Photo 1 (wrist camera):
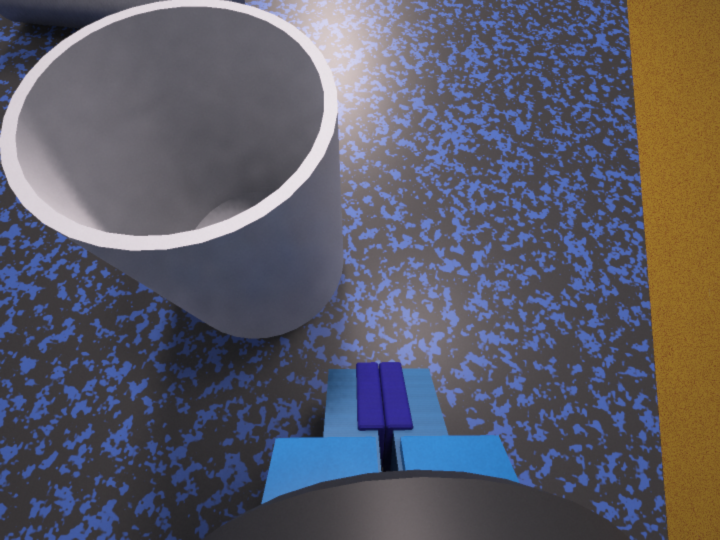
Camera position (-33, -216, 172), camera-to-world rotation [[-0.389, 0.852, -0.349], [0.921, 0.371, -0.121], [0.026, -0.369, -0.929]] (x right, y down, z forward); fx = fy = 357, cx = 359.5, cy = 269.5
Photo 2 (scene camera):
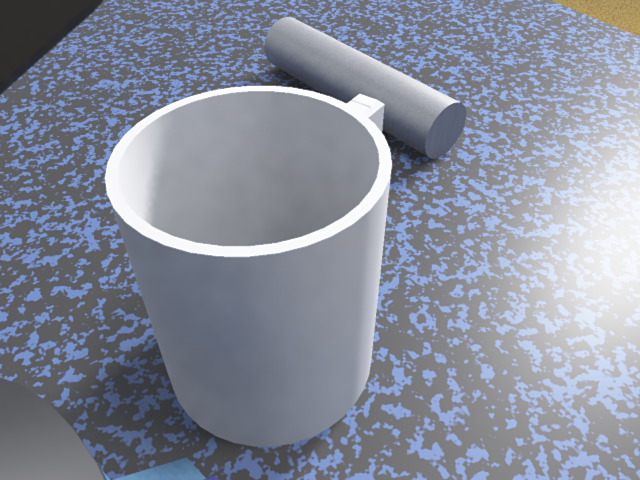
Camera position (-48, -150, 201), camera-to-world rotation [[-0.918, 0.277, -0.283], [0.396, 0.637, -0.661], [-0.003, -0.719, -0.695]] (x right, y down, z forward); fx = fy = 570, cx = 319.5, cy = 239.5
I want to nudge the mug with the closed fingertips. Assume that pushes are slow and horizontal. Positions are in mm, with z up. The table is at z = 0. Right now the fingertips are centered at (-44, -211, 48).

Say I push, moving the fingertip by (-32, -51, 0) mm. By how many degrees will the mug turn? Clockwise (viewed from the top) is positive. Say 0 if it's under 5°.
0
